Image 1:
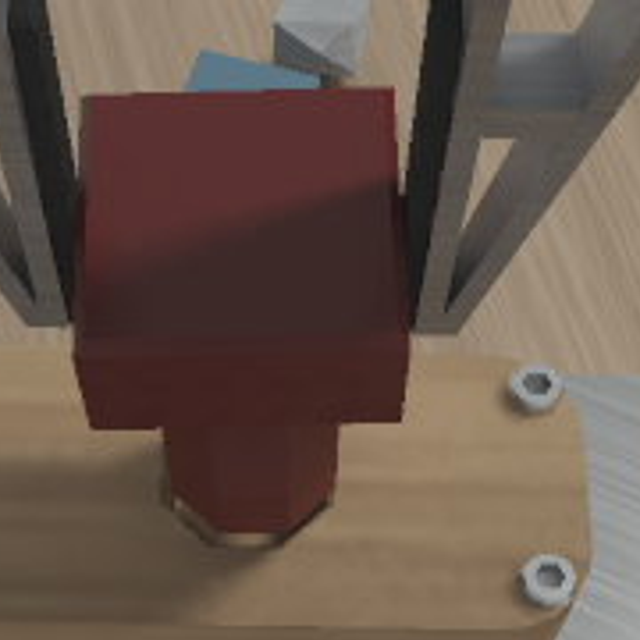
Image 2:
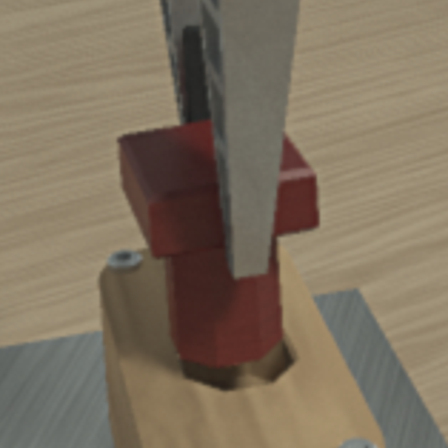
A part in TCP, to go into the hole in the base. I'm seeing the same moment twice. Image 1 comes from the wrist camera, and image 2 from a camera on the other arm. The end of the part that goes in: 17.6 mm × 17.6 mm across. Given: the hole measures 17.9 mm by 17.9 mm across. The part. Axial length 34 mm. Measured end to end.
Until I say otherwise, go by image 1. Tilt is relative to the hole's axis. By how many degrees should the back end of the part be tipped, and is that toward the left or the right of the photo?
2°, toward the right.
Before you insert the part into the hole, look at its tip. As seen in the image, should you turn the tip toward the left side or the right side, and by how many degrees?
The left side, 2 degrees
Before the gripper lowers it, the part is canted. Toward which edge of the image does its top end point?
Left
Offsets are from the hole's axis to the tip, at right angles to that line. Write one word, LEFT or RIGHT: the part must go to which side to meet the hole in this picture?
LEFT
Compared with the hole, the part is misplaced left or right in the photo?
Right
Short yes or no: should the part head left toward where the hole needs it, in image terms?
Yes
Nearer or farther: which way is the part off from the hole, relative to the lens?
Nearer
